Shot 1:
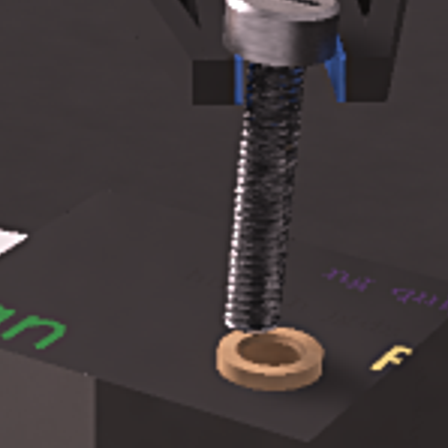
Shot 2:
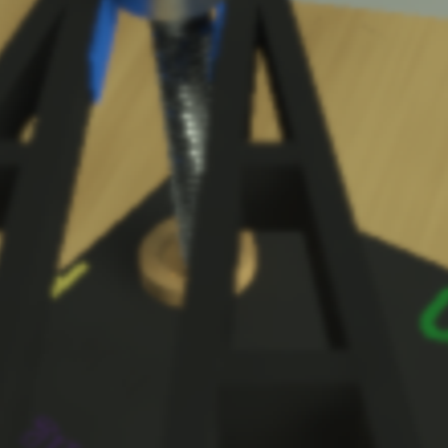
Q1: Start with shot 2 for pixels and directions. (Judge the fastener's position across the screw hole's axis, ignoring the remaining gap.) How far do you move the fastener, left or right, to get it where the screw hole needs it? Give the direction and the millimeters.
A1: 1.5 mm left

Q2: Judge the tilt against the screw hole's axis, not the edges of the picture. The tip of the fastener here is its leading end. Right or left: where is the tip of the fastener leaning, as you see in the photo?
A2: right

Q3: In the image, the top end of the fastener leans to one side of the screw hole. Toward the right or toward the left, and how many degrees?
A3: Toward the left, 2°

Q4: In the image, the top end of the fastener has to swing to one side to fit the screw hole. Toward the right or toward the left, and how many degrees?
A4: Toward the right, 2°

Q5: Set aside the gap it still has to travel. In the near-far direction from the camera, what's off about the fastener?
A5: It's too near the camera.

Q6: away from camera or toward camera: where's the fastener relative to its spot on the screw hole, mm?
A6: toward camera, 3.0 mm

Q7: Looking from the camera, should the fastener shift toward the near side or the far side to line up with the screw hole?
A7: Far side
